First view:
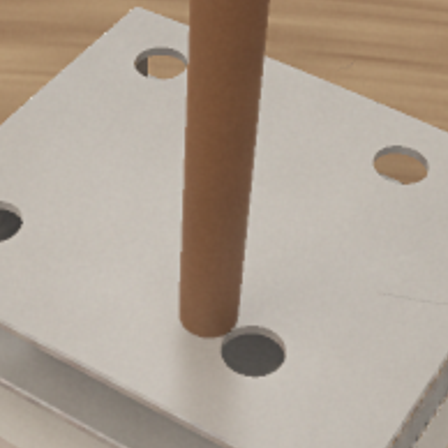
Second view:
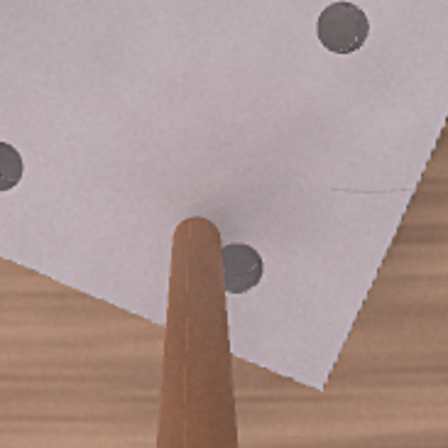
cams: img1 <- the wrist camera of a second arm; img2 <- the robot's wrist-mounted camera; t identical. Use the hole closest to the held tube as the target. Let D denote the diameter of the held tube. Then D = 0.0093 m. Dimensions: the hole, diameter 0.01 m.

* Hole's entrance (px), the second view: (237, 268)
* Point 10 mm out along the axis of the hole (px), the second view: (237, 280)

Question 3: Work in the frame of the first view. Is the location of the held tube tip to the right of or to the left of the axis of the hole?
Left
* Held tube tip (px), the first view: (208, 313)

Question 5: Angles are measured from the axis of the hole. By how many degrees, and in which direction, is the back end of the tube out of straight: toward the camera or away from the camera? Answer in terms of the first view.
4°, toward the camera
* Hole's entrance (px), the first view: (253, 350)
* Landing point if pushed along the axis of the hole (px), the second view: (196, 239)
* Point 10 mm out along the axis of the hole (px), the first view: (257, 307)
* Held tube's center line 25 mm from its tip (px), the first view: (216, 206)

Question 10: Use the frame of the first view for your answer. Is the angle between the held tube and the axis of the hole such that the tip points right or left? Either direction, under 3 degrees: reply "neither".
neither
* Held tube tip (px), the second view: (196, 240)

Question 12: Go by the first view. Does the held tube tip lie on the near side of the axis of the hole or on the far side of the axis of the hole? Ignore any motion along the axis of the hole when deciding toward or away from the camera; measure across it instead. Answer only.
Far side

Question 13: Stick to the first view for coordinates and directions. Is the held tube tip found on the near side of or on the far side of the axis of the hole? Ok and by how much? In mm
6 mm to the far side
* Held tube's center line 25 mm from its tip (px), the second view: (196, 277)
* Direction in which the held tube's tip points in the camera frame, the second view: [0.00, -0.23, 0.97]
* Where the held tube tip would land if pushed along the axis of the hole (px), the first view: (208, 315)
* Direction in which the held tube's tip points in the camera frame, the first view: [-0.01, 0.51, 0.86]
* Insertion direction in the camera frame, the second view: [0.03, -0.17, 0.99]
